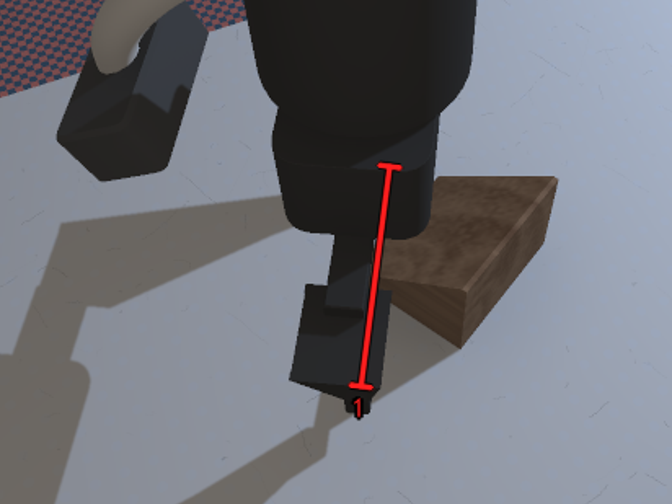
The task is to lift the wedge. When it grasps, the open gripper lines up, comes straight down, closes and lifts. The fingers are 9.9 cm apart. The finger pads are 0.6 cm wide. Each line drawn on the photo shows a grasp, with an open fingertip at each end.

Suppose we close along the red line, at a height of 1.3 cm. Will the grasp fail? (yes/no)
yes
